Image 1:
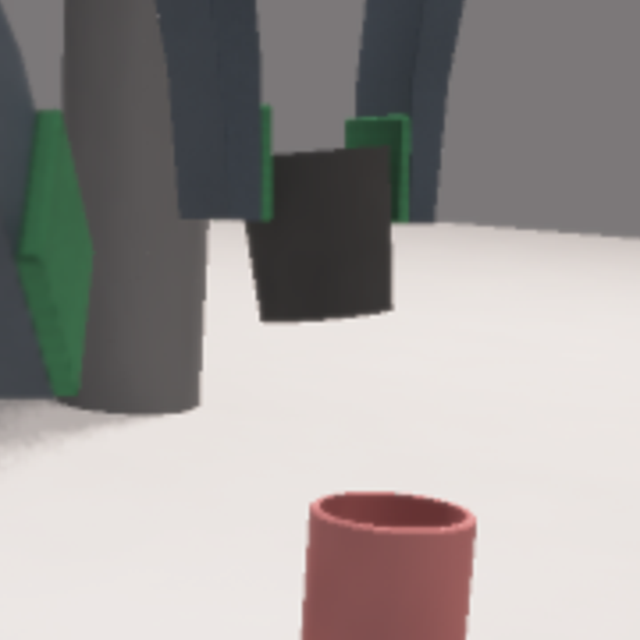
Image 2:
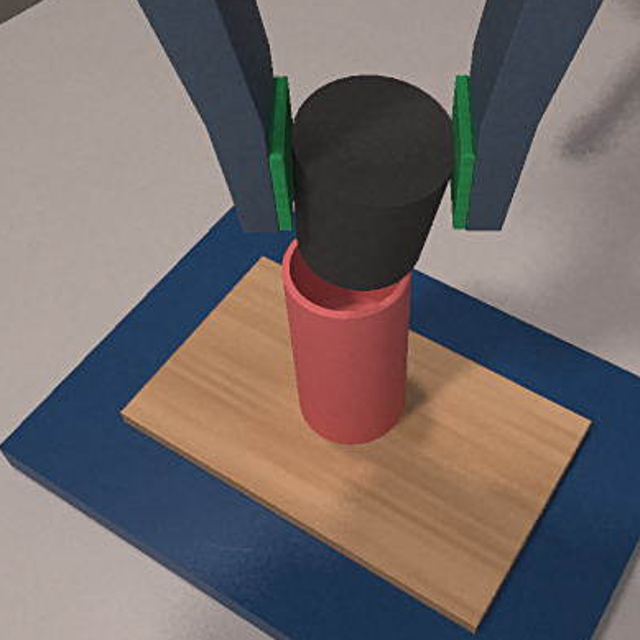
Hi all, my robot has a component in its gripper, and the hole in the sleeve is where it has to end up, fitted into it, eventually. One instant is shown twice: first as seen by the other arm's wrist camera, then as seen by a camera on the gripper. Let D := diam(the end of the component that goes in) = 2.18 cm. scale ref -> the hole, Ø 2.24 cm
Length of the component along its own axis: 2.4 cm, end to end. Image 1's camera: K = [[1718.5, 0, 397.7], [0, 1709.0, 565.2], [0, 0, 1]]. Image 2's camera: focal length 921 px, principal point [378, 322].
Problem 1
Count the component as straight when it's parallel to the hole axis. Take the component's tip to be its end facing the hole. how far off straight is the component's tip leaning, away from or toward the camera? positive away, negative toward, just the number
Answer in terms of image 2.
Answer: +7.6°
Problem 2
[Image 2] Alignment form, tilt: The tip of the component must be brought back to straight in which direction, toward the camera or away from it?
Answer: The tip must be brought back 7.6° toward the camera.
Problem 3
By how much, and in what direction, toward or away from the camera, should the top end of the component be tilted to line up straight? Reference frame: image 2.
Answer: 7.6° away from the camera
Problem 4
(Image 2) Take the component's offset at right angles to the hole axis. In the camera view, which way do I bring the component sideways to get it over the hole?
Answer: To the left
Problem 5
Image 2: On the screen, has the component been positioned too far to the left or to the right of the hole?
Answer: It has been positioned too far to the right.
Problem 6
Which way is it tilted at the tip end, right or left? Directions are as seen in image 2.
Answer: left
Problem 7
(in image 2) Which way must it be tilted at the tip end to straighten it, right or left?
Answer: right
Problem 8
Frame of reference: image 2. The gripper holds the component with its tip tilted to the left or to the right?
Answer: The tip is tilted to the left.
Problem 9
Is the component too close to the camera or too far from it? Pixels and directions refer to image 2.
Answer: Too close
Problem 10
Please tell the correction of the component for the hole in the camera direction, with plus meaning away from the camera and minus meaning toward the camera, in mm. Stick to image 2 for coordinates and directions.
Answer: +16 mm
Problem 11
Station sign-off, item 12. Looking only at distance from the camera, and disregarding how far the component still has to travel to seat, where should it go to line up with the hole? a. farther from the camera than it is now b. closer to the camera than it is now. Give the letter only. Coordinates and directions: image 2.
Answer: a
